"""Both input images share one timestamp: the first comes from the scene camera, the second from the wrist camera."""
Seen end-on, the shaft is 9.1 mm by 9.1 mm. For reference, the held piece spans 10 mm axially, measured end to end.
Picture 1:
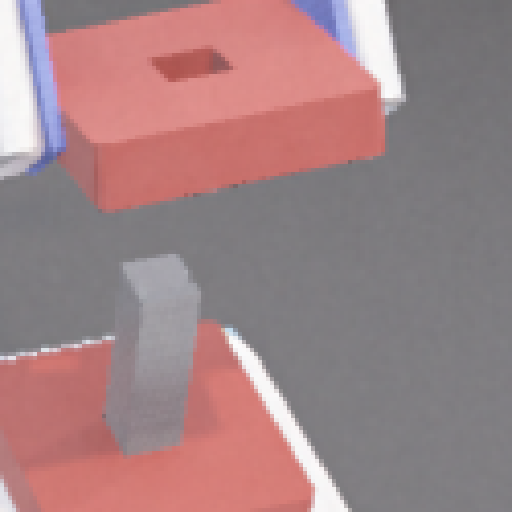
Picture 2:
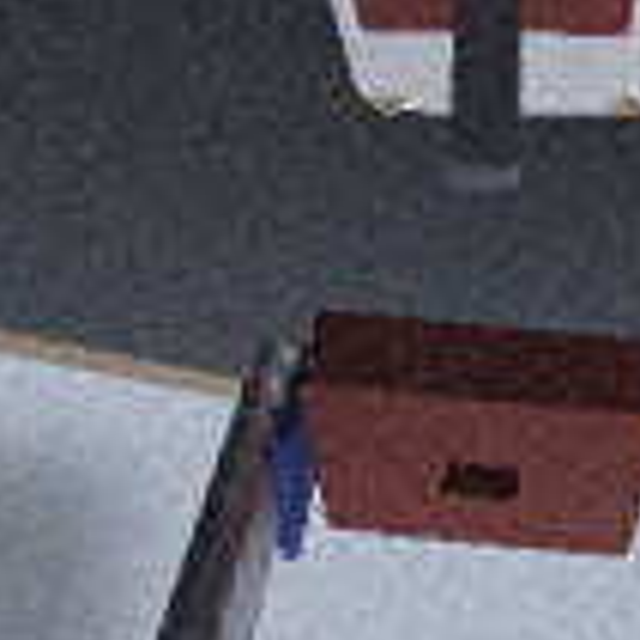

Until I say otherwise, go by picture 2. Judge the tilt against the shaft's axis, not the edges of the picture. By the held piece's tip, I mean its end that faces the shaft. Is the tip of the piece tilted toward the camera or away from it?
away
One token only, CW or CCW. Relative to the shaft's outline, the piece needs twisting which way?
CCW
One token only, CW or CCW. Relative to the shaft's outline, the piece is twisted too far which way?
CW
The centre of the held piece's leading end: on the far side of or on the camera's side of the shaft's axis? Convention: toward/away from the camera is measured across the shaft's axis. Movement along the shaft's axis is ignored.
far side
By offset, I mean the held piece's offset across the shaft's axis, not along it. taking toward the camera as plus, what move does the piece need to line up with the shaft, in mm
+4 mm
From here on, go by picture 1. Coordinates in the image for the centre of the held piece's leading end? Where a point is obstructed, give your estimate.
(196,129)
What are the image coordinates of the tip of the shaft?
(160,273)
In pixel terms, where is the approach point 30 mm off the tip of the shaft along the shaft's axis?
(179,111)
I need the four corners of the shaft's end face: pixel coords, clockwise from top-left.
(128,262), (175,253), (193,285), (146,293)
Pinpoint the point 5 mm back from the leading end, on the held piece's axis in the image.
(193,96)
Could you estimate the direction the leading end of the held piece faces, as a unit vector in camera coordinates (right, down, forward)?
[0.10, 0.91, 0.40]
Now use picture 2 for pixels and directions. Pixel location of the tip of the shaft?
(484,179)
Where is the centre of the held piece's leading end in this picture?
(487,409)
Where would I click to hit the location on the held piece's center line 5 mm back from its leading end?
(483,445)
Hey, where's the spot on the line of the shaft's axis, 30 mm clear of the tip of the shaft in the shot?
(477,408)
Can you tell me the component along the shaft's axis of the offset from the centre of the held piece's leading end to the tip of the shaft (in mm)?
29
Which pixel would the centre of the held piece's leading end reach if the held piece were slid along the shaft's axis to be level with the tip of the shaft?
(492,189)
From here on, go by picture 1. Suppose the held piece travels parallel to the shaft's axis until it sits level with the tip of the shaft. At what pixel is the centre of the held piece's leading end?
(176,288)
